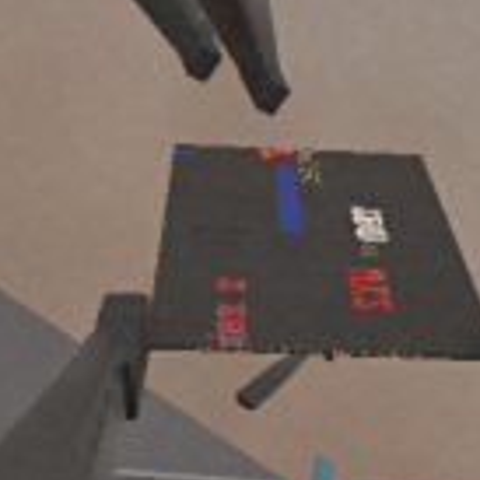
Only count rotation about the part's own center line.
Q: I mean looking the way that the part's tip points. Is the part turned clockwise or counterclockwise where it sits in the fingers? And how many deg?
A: clockwise, 3 degrees
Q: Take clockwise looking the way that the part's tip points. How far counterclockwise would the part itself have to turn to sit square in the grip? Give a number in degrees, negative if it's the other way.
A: 3
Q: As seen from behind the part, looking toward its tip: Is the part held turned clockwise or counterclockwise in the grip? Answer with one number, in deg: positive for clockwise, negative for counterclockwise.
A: 3
